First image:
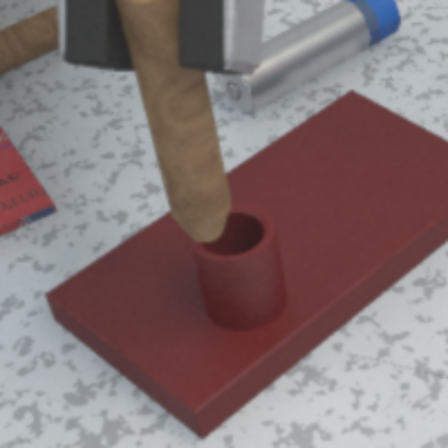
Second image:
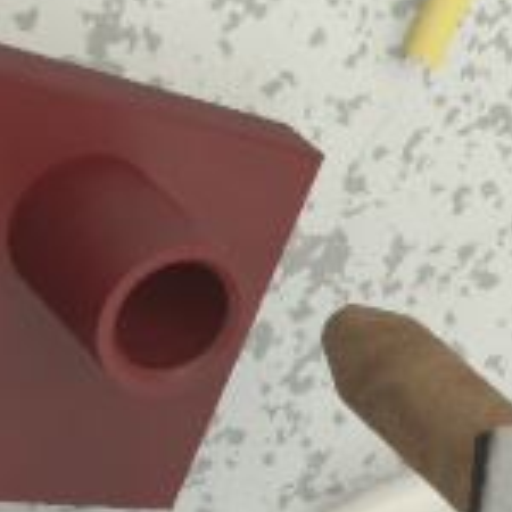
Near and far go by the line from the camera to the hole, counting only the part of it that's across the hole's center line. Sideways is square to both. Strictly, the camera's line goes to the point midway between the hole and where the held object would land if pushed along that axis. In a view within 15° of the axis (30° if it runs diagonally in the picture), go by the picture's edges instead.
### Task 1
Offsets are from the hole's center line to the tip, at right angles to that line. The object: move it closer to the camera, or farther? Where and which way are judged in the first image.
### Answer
Farther
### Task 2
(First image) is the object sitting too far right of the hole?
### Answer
no
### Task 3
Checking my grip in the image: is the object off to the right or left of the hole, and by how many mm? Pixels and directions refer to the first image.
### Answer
Left, 4 mm
